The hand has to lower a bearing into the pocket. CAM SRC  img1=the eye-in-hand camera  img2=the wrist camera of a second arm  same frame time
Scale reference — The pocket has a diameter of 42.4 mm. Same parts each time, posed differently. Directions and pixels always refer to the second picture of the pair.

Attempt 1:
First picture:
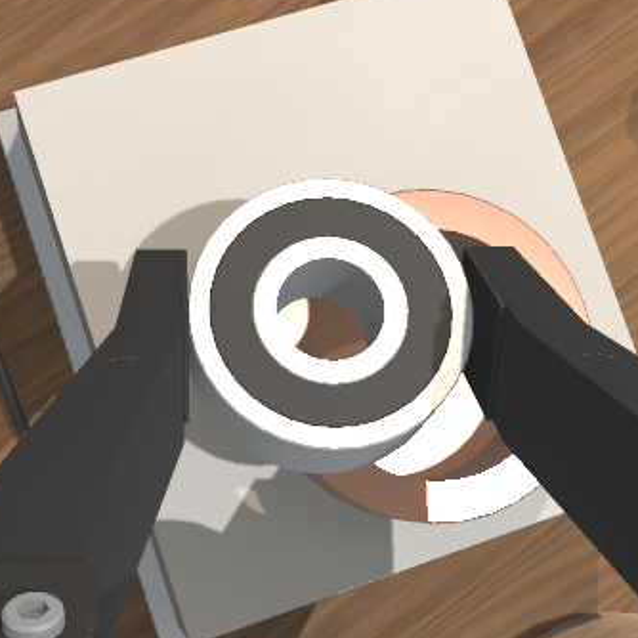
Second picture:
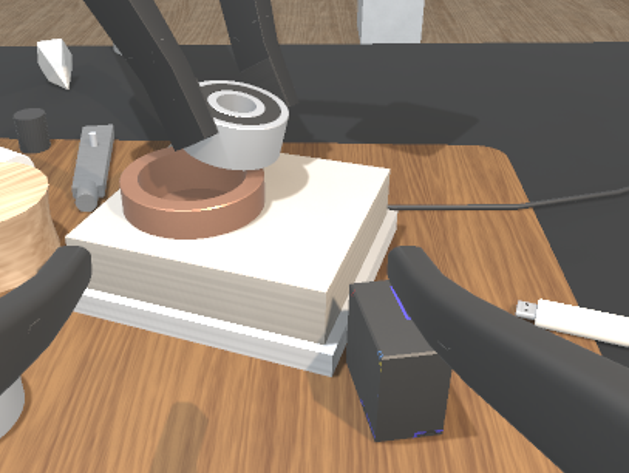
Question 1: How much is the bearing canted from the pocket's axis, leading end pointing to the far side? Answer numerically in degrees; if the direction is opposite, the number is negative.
4
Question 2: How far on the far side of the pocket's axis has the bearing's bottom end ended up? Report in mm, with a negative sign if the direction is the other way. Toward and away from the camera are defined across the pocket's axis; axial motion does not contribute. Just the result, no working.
14.6
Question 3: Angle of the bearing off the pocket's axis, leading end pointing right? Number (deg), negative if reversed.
-12
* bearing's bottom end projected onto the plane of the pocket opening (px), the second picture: (229, 155)
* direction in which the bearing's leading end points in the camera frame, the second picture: [-0.17, 0.82, 0.54]
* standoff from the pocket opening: 5.7 mm

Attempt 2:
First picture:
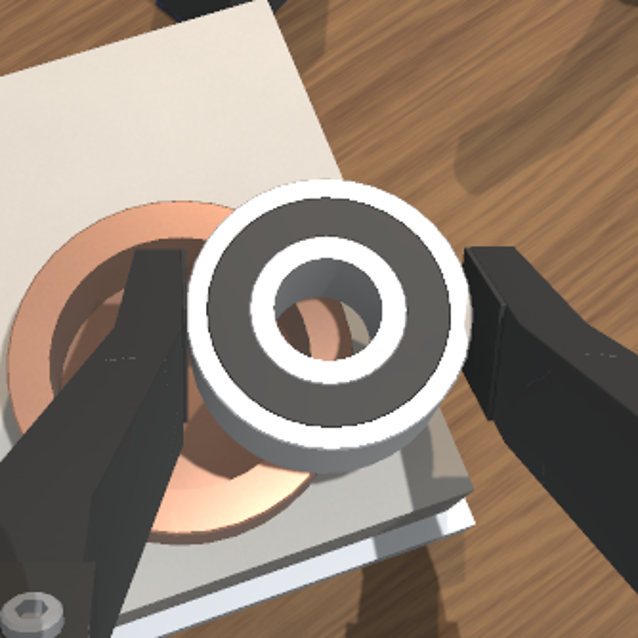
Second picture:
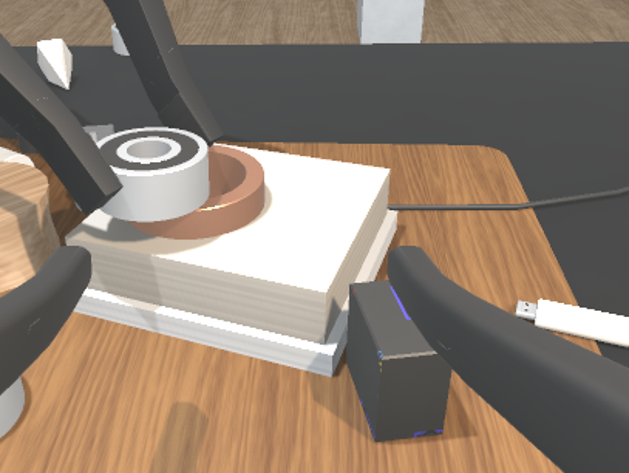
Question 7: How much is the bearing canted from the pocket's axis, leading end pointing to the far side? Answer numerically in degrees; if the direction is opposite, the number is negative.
-1
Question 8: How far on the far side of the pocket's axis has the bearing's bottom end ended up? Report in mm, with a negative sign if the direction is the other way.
-16.3
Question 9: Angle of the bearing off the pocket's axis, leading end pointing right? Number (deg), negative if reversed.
-2
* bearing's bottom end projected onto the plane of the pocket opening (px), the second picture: (152, 198)
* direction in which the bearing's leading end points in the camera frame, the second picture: [0.01, 0.88, 0.48]
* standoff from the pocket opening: 1.8 mm

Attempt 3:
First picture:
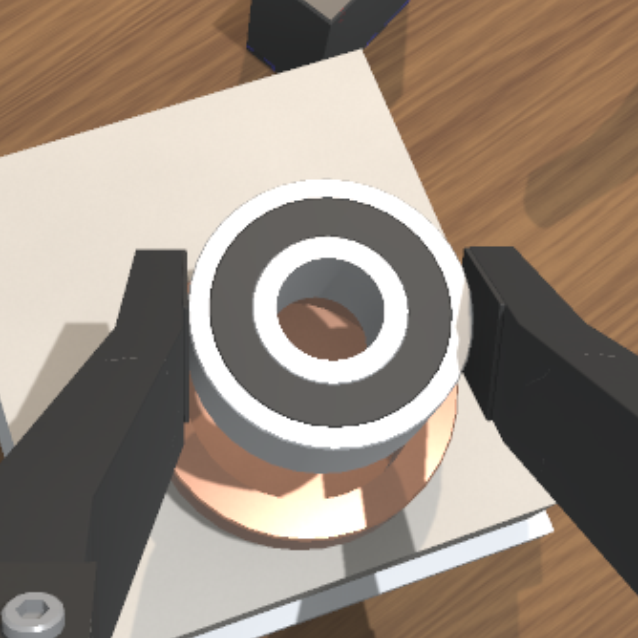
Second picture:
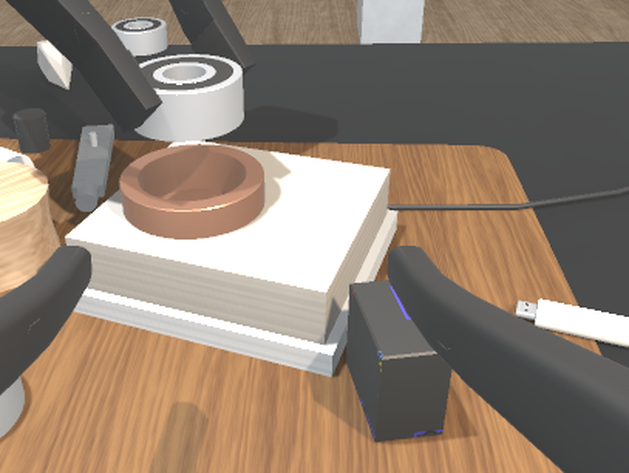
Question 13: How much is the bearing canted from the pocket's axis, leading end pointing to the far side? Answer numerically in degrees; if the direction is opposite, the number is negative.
0
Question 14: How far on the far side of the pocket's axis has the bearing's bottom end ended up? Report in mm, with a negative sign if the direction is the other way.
0.0
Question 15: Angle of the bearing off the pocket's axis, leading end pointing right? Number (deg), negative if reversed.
0
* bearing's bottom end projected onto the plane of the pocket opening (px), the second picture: (192, 174)
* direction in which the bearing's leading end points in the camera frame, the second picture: [0.03, 0.86, 0.50]
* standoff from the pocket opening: 23.5 mm

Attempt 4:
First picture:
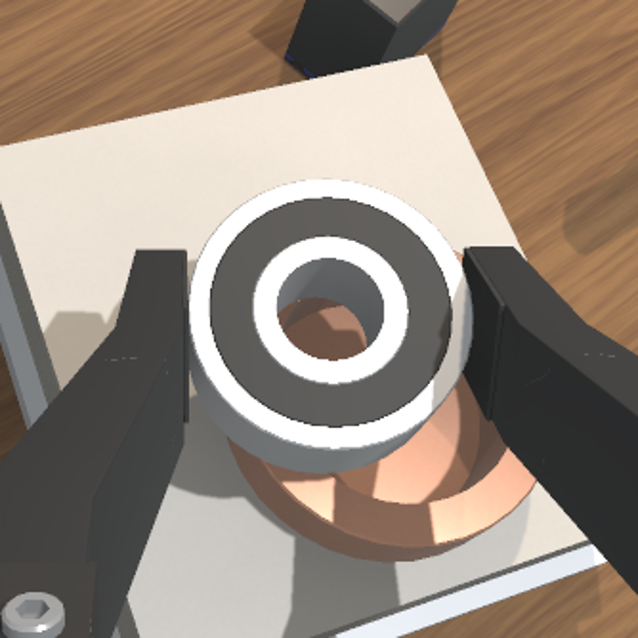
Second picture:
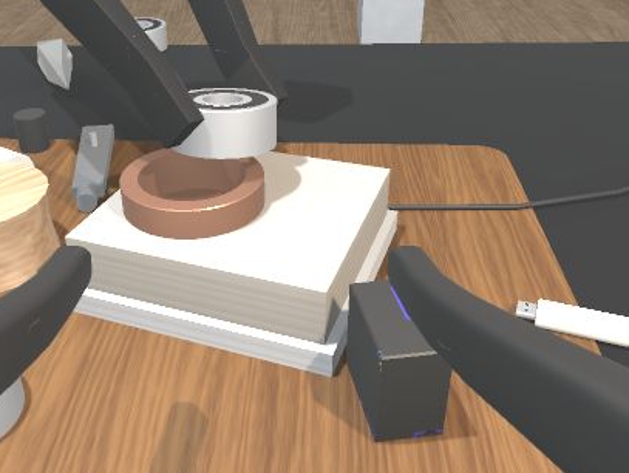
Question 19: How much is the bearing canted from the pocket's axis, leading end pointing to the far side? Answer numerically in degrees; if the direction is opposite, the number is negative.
-9
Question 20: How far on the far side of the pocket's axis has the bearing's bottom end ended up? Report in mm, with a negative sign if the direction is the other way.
9.5
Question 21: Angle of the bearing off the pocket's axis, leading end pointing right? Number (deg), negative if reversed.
-2
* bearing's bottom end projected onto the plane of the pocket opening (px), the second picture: (224, 161)
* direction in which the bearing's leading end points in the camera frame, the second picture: [0.00, 0.93, 0.36]
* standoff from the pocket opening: 8.0 mm
